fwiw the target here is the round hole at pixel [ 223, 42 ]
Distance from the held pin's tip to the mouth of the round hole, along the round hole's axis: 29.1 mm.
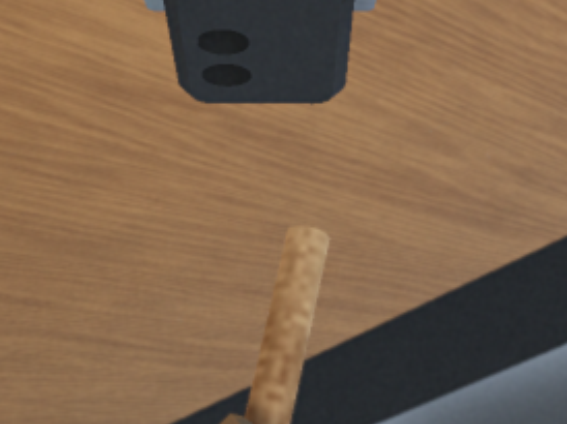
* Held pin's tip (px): (308, 234)
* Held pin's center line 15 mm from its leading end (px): (286, 334)
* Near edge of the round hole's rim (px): (222, 29)
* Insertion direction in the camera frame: [0.00, -0.94, 0.35]
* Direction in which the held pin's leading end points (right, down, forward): [0.20, -0.91, 0.36]
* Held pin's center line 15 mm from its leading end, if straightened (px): (308, 337)
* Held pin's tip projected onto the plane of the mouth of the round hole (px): (308, 51)
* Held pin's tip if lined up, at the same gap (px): (218, 227)
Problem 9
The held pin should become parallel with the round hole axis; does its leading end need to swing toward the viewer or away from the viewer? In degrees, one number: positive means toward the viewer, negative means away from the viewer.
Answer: +1
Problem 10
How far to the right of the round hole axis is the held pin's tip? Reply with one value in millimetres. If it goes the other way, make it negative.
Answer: +12.7
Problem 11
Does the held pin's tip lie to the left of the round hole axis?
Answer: No
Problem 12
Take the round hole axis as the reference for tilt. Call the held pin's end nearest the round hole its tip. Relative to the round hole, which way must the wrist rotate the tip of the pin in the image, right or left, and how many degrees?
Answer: Left, 12 degrees
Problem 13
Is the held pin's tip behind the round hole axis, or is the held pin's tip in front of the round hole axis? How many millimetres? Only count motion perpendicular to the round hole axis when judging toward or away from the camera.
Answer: 2.4 mm behind
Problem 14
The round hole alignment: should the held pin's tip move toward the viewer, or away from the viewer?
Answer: Toward
